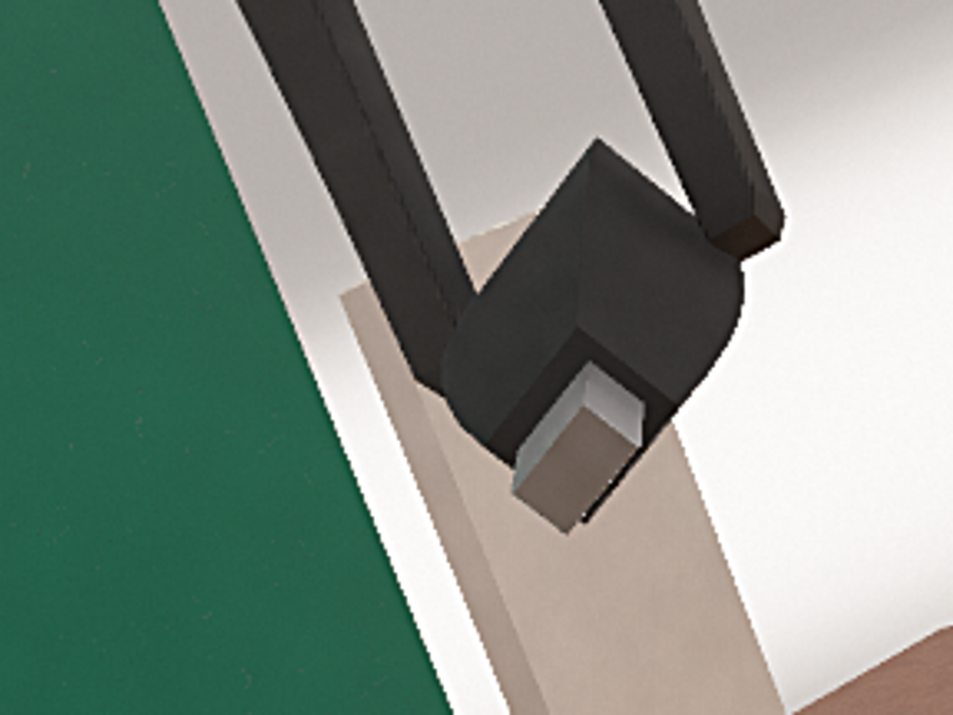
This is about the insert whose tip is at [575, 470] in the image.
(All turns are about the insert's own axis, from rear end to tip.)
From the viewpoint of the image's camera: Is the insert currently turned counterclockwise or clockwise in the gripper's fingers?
Counterclockwise
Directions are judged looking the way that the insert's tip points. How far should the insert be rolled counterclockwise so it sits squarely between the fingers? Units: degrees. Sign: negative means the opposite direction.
22
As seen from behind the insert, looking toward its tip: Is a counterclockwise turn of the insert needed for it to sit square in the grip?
Yes
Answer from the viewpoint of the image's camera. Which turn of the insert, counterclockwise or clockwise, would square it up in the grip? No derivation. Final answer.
Clockwise
